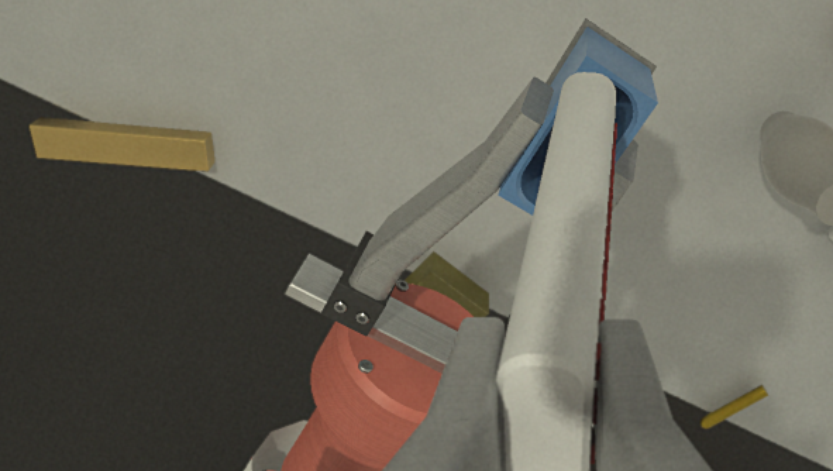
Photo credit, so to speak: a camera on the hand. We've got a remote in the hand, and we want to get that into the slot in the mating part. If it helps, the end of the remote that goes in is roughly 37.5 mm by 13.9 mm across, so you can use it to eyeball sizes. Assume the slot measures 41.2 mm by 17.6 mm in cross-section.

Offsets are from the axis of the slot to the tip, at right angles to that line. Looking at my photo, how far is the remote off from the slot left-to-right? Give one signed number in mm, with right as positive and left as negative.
+3.1 mm

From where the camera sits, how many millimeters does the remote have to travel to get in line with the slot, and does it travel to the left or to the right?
3.1 mm, to the left

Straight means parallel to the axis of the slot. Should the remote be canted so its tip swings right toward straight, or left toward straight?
Left

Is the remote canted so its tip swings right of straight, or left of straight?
Right

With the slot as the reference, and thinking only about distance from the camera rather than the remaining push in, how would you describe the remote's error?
Closer to the camera than the target

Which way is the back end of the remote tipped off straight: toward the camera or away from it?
The back end is tipped away from the camera.

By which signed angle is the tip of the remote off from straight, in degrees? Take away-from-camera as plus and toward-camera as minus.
-5°

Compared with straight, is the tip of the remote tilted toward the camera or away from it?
The tip is tilted 5° toward the camera.

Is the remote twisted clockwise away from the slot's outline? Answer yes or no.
No
